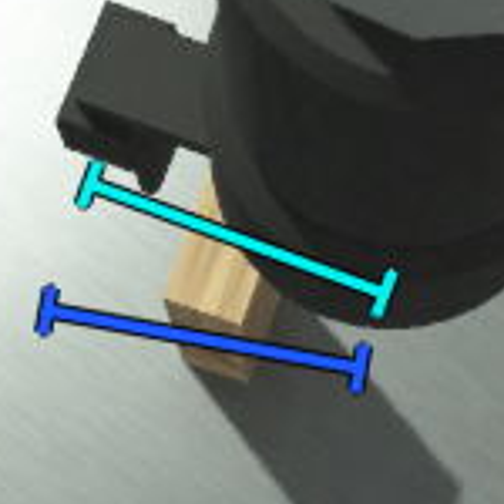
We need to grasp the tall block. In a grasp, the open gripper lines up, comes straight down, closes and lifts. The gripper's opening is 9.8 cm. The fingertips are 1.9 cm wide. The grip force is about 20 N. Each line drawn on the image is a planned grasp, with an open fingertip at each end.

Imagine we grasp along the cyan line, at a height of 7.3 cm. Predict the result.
It's held firmly, and lifts cleanly.
